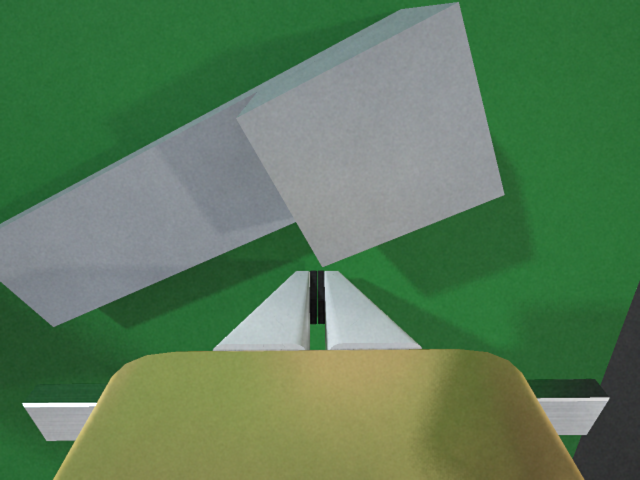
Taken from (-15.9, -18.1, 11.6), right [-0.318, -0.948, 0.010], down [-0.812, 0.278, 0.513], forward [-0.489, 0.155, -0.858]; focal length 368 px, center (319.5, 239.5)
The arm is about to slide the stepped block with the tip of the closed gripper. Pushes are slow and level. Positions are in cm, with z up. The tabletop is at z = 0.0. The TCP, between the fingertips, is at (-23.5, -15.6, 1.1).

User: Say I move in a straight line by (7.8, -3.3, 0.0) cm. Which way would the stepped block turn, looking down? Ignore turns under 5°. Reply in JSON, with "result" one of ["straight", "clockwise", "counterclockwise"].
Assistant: {"result": "counterclockwise"}

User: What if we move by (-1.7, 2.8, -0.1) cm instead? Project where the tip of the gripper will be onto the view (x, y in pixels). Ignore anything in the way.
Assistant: (262, 332)

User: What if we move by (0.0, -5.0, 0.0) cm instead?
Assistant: (456, 243)

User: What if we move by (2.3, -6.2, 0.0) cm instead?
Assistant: (488, 168)

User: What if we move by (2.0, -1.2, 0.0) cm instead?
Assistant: (333, 226)
